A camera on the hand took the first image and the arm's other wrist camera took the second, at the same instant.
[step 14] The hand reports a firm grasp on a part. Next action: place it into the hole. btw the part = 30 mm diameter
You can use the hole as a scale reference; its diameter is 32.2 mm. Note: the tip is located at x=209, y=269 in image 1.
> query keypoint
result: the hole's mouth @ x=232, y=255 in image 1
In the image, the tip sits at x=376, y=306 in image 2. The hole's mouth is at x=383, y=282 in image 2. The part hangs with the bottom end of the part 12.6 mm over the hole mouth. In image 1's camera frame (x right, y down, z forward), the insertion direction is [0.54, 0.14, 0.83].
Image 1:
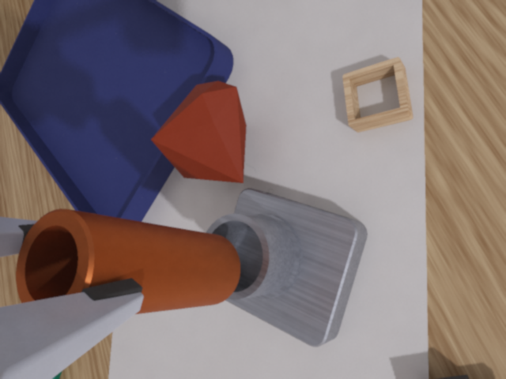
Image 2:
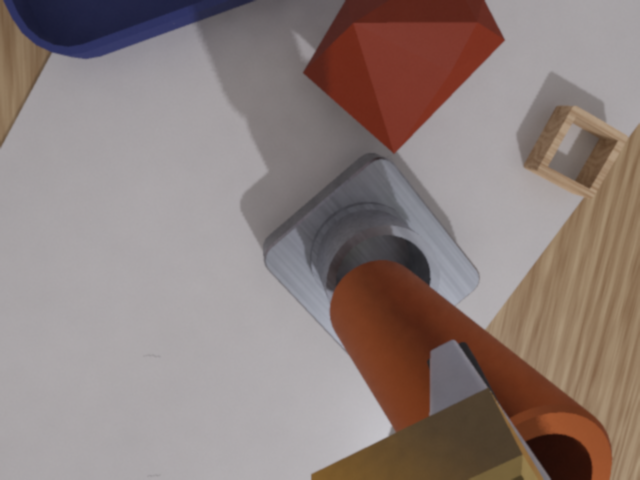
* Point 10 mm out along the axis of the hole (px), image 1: x=219, y=256
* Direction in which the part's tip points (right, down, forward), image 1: [0.45, 0.20, 0.87]
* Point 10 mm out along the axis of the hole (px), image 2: x=391, y=293
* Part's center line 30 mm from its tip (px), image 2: x=417, y=353
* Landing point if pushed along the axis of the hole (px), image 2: x=367, y=291
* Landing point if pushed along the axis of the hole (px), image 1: x=227, y=268

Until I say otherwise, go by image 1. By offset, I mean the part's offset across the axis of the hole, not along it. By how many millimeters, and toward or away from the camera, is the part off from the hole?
3.2 mm away from the camera.

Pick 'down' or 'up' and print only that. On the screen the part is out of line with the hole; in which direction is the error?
down

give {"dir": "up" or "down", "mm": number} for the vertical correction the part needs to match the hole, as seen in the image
{"dir": "up", "mm": 5.3}

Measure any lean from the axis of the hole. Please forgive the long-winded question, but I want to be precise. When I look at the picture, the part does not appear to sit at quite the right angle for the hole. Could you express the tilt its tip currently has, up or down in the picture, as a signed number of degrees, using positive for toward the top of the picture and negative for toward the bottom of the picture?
-2.7°

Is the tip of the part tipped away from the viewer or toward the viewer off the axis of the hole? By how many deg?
Away, 5.6 degrees

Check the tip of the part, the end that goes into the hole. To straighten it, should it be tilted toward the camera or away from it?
Toward the camera
